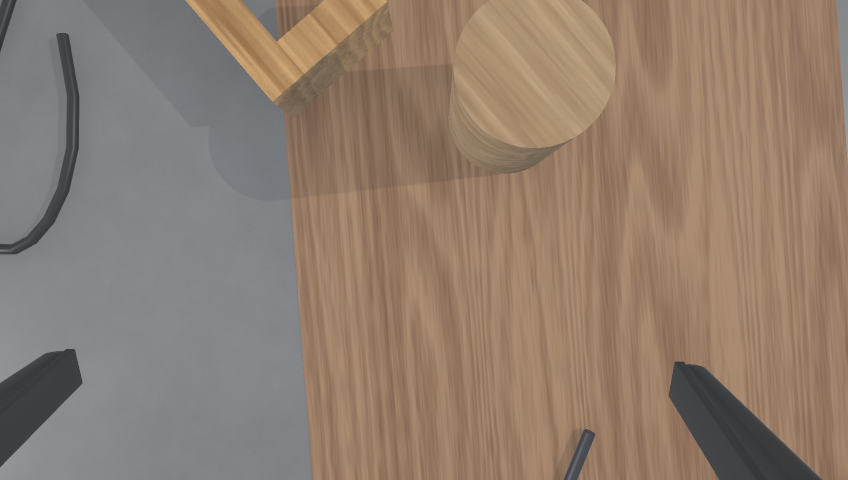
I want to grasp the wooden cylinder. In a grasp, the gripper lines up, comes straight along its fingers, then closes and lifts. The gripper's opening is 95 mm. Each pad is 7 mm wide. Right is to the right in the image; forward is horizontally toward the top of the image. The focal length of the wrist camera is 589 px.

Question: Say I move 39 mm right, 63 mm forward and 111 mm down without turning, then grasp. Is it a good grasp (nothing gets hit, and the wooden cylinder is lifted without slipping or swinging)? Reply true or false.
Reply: true
